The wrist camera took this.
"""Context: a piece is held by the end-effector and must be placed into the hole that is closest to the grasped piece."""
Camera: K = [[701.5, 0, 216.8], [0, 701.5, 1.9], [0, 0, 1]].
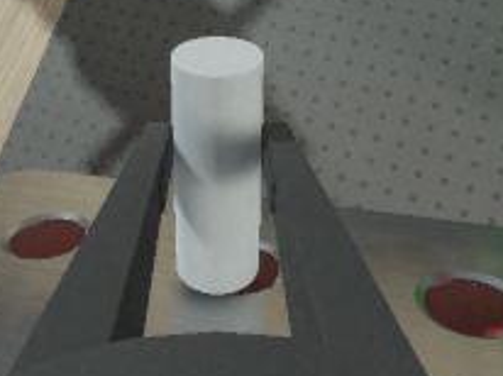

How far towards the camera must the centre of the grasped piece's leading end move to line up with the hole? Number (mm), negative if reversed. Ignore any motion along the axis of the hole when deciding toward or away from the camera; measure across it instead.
-4
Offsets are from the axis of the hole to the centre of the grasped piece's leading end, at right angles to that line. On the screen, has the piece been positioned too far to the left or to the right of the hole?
It has been positioned too far to the left.
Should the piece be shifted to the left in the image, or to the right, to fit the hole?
It should be shifted to the right.
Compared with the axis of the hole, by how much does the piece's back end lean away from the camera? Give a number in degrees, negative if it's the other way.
-10
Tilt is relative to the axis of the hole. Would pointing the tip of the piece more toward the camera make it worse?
No
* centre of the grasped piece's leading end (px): [217, 263]
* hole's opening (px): [237, 264]
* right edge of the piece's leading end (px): [258, 263]
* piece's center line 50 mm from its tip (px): [217, 92]
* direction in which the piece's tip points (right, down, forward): [0.00, 0.93, 0.36]
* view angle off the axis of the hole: 58°
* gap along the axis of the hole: 3 mm
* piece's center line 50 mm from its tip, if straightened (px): [209, 78]
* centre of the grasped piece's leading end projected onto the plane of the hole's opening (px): [218, 275]
